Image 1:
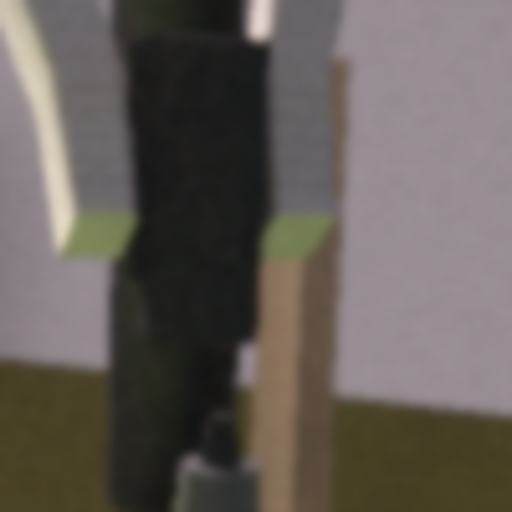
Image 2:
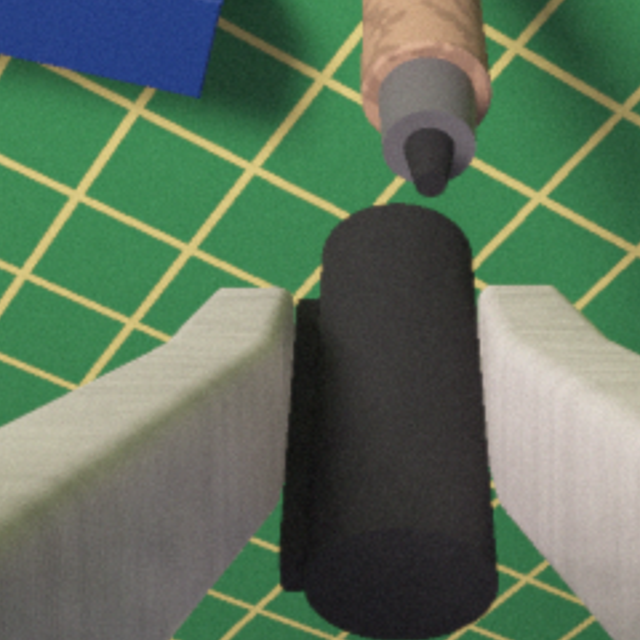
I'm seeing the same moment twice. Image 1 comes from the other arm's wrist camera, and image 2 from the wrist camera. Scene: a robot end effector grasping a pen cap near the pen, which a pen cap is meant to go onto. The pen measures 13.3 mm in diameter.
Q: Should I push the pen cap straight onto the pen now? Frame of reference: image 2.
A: Not yet. Move the pen cap 4 mm right and 1 mm closer to the camera. Then guide it straight on.
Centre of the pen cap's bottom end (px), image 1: (199, 337)
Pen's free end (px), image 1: (222, 415)
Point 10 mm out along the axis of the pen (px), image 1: (225, 350)
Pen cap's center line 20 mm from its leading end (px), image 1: (203, 202)
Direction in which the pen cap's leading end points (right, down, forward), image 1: [-0.04, 0.98, 0.18]
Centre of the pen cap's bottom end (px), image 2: (397, 258)
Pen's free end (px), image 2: (431, 184)
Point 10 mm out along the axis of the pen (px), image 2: (433, 237)
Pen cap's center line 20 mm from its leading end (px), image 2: (398, 388)
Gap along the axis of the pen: 12 mm
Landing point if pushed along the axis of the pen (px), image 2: (395, 193)
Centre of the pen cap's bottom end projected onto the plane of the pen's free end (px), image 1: (196, 418)
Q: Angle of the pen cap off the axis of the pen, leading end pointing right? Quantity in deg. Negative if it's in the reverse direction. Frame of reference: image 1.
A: 0.0
